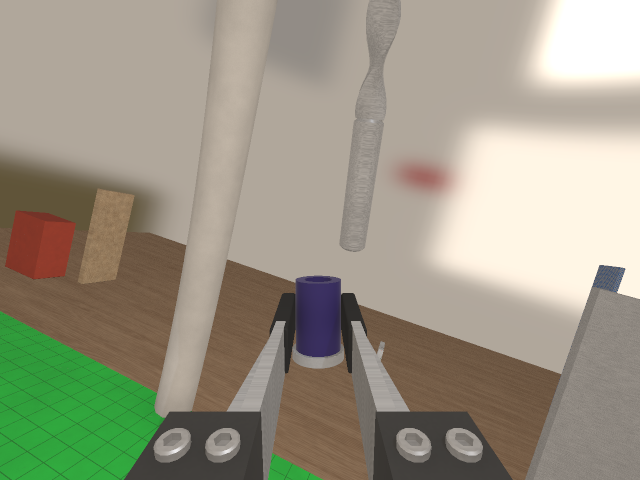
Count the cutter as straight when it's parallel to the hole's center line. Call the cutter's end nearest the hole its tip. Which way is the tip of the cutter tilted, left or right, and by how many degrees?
Left, 5.8 degrees
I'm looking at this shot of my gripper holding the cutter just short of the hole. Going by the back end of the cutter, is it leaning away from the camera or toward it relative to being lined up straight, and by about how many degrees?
Toward the camera, 19.3°
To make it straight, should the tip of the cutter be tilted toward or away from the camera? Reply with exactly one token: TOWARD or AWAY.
TOWARD
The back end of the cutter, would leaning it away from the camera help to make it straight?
Yes
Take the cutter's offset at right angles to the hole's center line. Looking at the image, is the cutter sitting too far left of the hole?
No
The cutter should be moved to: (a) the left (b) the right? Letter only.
a
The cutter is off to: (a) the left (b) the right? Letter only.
b
